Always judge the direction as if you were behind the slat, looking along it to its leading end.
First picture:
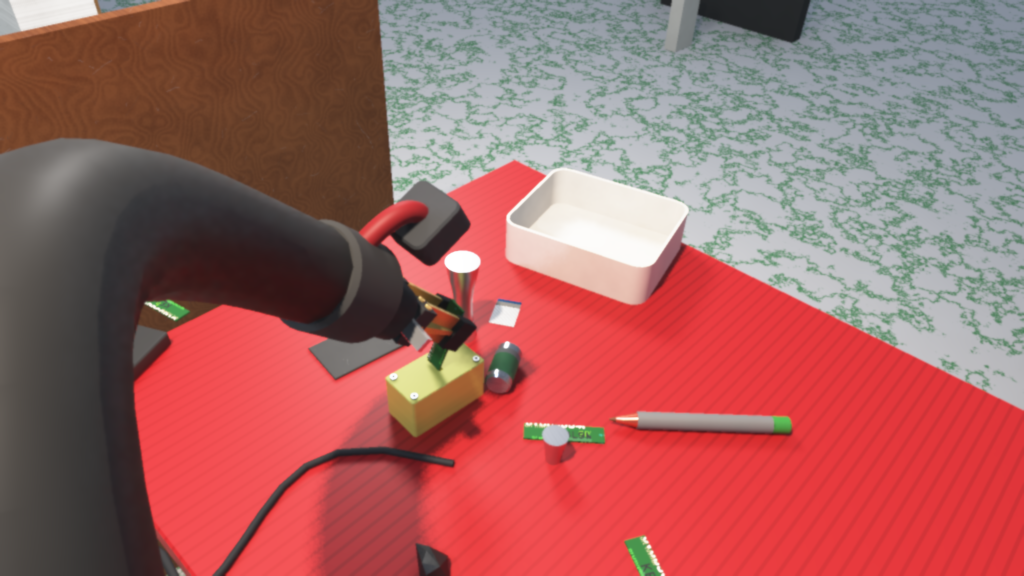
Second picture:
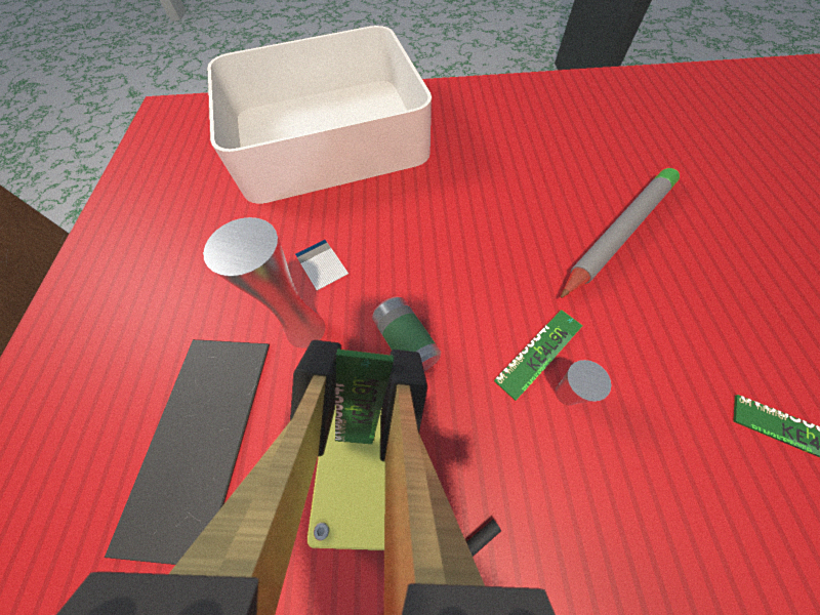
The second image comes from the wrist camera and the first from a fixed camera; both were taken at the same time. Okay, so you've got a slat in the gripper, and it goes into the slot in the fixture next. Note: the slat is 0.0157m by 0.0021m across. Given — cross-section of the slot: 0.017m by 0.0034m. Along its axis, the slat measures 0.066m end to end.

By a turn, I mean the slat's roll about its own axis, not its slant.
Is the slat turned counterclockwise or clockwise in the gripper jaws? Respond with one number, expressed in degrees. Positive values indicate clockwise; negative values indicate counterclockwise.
0

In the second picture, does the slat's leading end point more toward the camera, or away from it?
away
